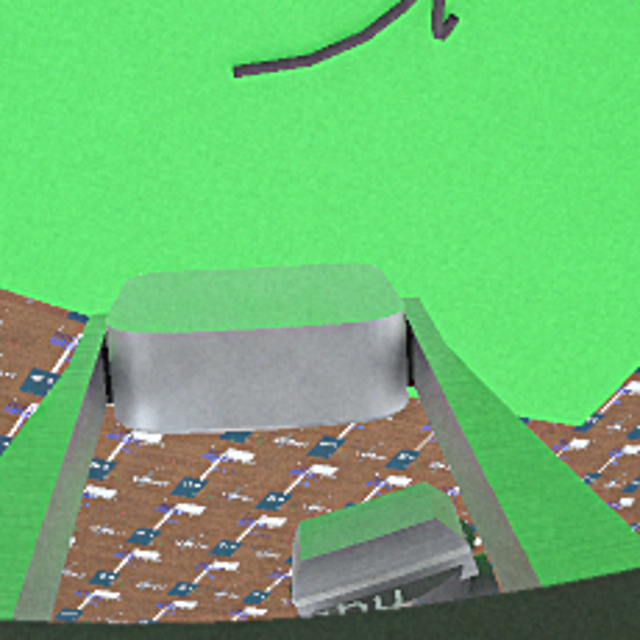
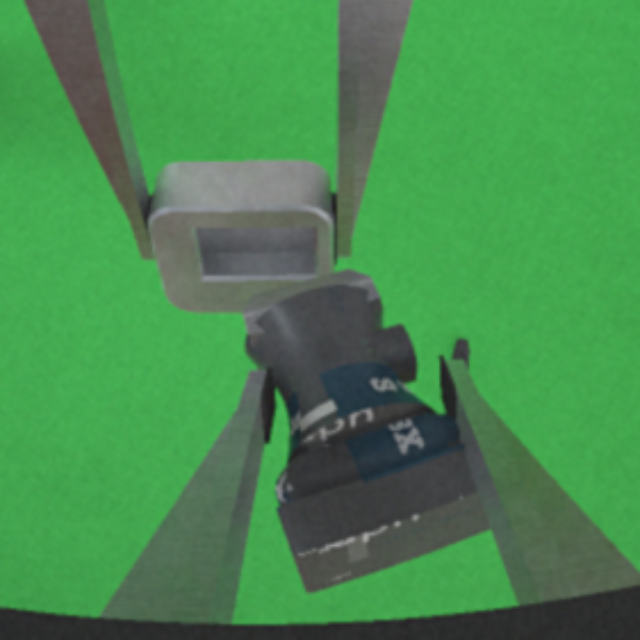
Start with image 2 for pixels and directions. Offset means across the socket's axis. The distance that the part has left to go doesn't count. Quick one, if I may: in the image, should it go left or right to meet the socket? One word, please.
left
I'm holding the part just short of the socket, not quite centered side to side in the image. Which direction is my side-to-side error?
Rightward.
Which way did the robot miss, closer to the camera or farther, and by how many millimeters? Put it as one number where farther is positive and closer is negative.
-9.5 mm
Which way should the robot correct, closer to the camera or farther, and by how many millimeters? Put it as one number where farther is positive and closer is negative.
+9.5 mm
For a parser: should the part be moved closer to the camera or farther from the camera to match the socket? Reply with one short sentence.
It should be moved farther from the camera.
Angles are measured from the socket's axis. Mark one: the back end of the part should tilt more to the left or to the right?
left
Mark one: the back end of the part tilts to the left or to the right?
right
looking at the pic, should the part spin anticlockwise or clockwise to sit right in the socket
clockwise
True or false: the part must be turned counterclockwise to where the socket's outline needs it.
False
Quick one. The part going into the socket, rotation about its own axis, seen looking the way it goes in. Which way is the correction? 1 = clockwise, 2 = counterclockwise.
1
